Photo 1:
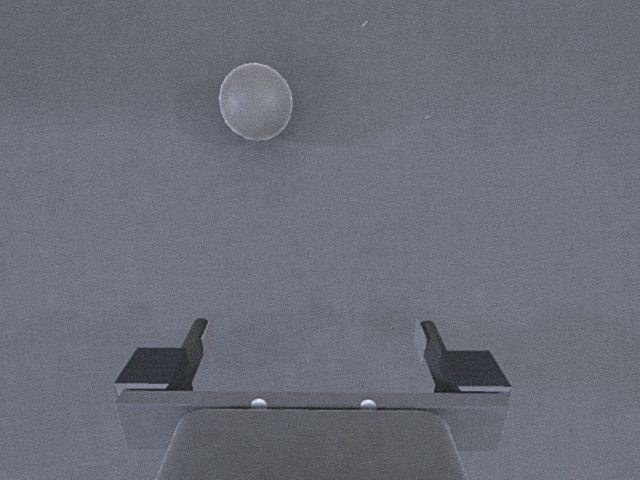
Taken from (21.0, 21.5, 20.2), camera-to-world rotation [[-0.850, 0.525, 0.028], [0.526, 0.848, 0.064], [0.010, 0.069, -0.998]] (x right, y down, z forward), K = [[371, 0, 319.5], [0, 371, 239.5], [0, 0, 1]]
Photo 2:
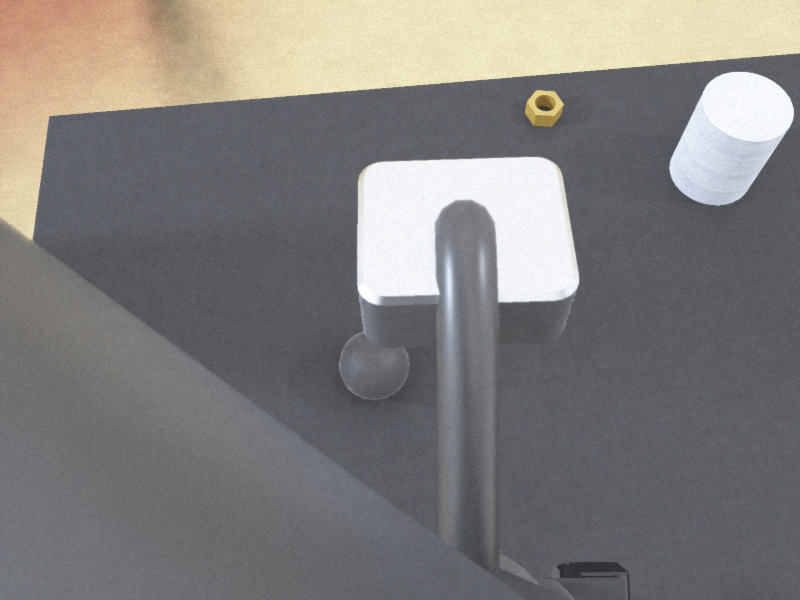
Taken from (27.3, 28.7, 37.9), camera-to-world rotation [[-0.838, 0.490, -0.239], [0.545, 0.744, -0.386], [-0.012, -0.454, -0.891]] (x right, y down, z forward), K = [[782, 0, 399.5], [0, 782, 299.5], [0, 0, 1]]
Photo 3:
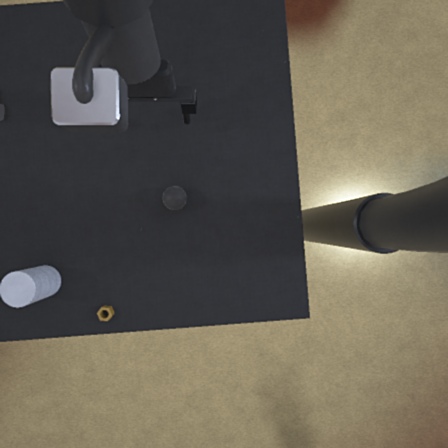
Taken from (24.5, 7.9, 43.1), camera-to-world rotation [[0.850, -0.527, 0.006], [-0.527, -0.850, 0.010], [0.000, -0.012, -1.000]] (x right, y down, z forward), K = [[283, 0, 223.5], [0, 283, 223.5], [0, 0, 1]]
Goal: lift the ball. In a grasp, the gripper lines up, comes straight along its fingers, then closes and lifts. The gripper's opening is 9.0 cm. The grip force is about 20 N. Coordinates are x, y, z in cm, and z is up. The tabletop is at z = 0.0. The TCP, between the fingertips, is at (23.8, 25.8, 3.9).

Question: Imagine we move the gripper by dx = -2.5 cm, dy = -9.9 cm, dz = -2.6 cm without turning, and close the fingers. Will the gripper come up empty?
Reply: No
